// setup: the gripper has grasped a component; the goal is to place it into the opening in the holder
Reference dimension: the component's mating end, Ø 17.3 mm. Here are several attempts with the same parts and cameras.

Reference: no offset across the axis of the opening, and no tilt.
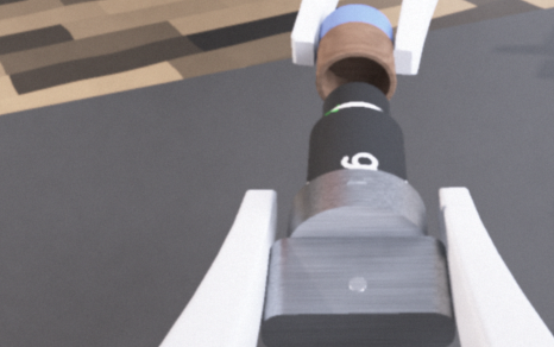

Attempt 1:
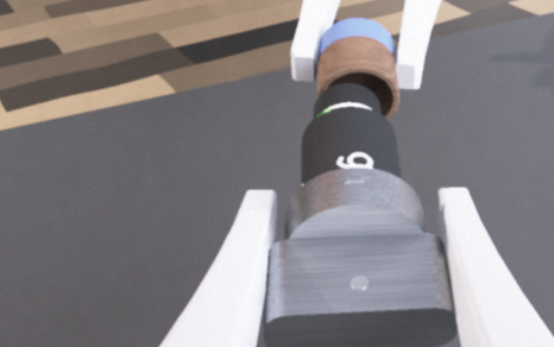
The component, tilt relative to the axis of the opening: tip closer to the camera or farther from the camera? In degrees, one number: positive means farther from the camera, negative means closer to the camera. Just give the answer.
0

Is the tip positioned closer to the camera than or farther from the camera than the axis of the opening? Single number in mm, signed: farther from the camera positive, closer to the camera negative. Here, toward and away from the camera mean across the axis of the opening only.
-0.2

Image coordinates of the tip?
[346, 108]

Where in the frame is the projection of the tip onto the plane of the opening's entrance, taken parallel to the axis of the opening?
[346, 100]

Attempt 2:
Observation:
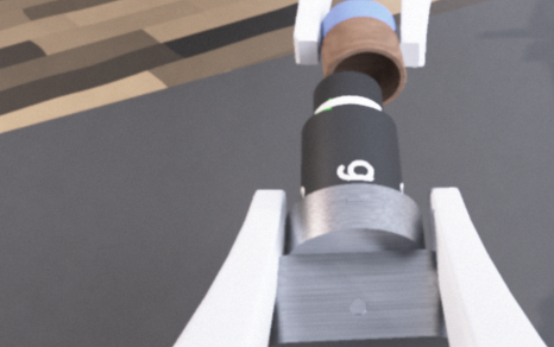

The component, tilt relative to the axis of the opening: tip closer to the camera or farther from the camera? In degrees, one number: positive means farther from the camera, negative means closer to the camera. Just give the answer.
-10

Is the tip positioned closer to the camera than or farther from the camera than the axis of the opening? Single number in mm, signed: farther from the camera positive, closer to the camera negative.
-2.1

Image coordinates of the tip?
[347, 93]

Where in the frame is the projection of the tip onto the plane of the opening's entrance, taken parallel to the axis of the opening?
[345, 76]

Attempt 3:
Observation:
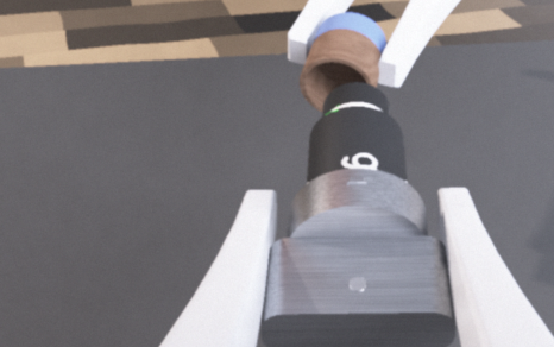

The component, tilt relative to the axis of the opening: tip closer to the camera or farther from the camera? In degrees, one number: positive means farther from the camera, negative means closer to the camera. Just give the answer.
3

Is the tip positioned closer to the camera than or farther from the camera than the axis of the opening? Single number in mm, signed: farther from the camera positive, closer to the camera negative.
-9.4

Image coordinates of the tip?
[356, 107]

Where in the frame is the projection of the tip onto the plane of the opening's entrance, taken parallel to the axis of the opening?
[366, 70]

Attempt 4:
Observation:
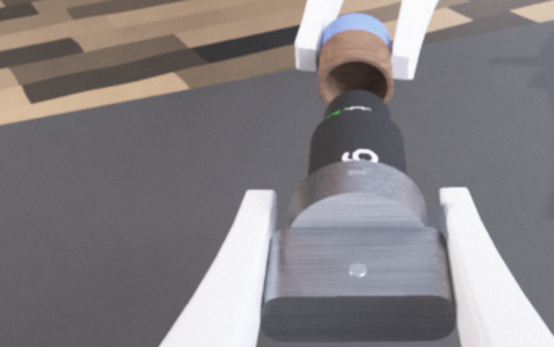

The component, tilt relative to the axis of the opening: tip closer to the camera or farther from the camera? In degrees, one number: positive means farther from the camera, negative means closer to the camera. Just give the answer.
4

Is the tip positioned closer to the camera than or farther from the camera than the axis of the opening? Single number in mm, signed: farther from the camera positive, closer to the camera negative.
-5.4

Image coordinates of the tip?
[357, 116]

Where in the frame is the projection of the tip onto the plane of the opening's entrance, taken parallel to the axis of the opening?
[356, 72]

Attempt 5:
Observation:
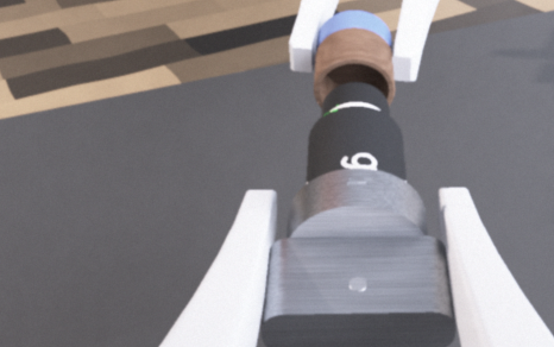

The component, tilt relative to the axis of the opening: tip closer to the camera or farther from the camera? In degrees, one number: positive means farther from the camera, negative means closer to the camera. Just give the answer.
0

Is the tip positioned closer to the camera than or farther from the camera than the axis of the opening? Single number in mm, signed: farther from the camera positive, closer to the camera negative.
-0.2

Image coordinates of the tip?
[355, 107]

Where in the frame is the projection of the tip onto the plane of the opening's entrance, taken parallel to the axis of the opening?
[355, 90]
